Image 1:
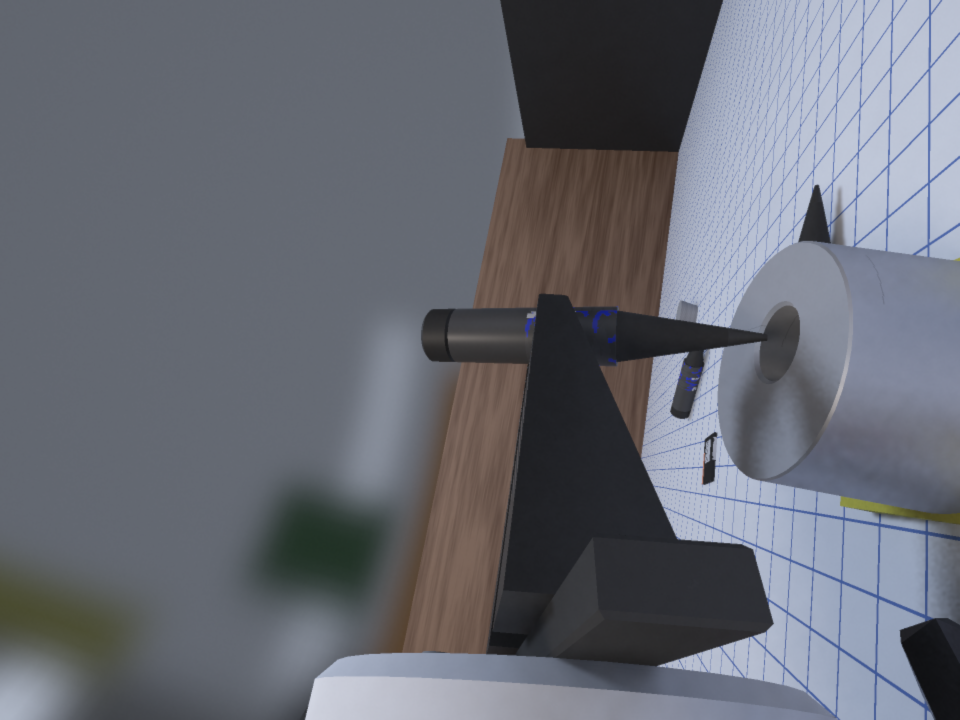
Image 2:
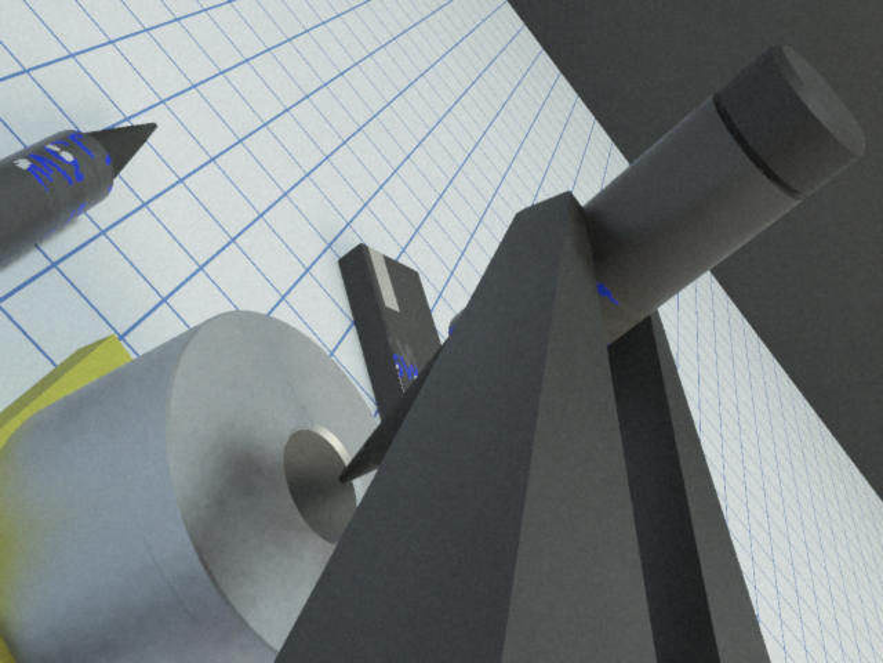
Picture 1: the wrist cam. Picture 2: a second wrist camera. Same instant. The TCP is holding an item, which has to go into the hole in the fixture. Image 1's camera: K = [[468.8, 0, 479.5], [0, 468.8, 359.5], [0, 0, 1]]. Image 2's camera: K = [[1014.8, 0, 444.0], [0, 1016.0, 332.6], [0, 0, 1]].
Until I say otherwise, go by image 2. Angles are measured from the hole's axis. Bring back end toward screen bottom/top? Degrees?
Toward screen bottom, 12°

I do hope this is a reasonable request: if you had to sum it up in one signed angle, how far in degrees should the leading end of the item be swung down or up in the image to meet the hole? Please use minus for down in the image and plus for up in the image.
+12°

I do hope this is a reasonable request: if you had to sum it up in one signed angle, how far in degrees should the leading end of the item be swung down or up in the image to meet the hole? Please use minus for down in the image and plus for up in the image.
+12°

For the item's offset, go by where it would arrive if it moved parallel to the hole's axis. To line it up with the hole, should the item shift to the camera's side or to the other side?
the camera's side

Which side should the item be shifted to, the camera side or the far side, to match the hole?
The camera side, 1.0 mm.

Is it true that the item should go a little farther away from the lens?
No

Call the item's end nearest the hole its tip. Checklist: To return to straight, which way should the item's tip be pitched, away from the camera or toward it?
The tip should be pitched 11° toward the camera.
